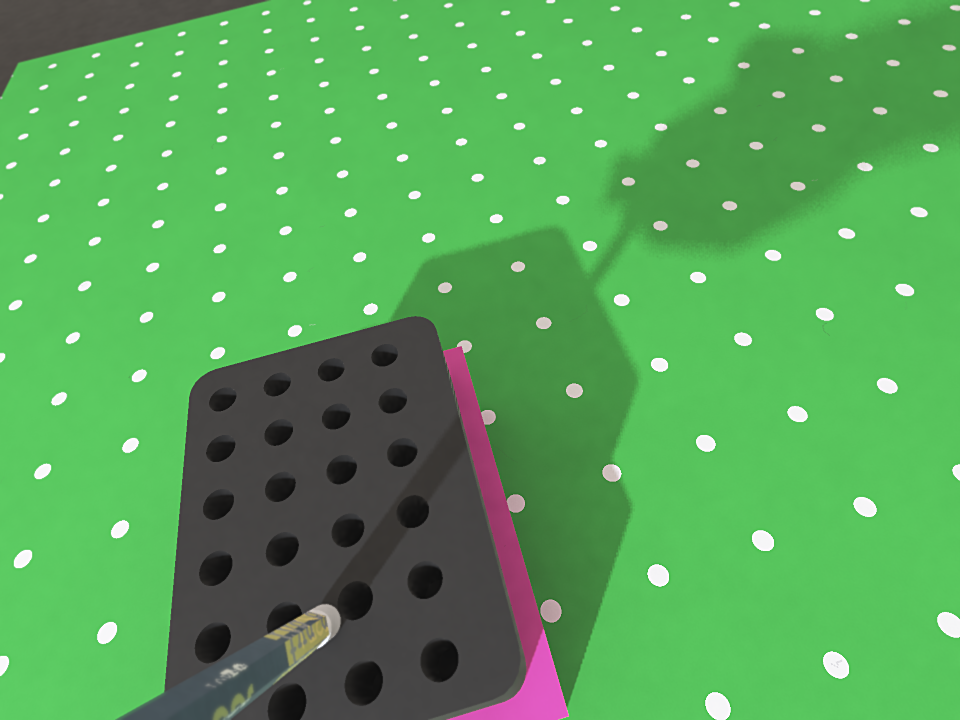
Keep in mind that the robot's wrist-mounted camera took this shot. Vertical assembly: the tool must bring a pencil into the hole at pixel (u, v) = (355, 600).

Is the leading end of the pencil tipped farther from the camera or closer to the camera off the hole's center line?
Farther
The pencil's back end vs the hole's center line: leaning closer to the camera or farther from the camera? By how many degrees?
Closer, 13 deg
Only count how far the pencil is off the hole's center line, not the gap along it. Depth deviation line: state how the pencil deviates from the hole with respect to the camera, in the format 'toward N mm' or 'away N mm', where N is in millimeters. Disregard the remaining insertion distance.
away 4.0 mm
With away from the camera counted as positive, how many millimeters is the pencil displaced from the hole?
4.0 mm
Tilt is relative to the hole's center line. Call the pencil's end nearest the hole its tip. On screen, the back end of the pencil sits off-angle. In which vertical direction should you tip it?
Up
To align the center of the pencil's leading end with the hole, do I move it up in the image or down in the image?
Up
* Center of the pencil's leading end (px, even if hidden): x=325, y=621
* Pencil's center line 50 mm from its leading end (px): x=224, y=690
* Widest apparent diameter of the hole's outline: 41 px
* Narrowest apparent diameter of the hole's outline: 34 px
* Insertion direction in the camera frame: [0.11, 0.55, 0.82]
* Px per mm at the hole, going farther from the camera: 3.9
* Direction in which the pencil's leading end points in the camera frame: [0.00, 0.29, 0.96]
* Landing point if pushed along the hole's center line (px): x=326, y=622
